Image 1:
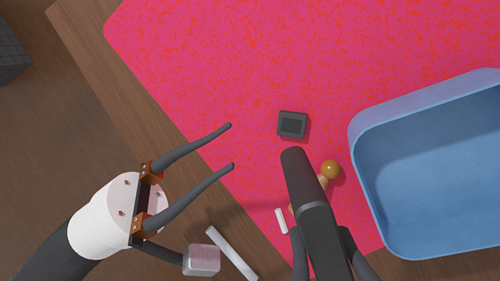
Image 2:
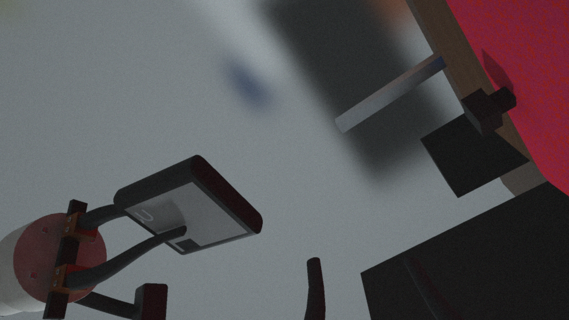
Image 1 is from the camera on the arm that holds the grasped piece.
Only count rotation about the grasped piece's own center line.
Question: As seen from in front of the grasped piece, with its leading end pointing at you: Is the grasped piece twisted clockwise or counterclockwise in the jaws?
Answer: Clockwise

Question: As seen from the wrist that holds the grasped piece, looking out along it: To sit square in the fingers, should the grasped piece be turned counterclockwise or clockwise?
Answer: Clockwise

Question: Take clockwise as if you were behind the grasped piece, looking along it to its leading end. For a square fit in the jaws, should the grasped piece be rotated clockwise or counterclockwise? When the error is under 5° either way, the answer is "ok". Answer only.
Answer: Clockwise

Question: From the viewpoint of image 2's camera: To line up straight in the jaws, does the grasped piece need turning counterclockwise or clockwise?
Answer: Counterclockwise
